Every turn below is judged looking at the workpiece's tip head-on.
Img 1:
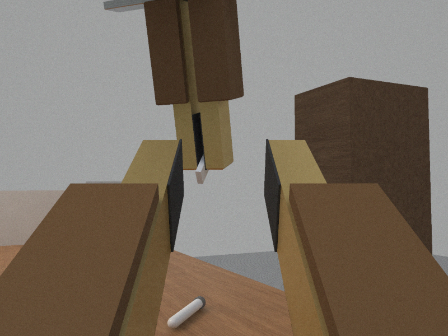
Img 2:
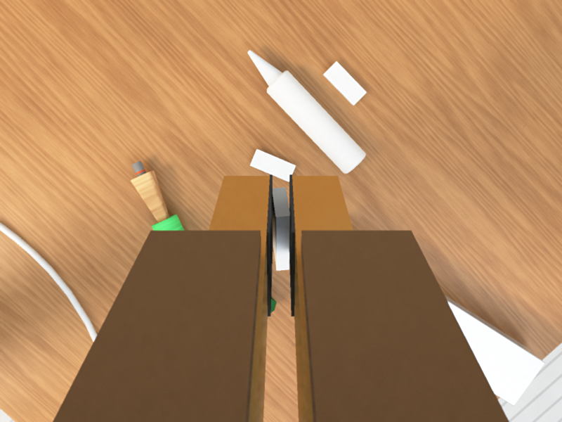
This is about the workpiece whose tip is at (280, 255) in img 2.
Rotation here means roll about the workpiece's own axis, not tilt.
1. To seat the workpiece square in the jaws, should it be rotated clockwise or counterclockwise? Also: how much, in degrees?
6.2 deg counterclockwise

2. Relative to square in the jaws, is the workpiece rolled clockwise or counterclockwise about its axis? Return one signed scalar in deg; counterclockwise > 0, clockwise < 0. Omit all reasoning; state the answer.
-6.2
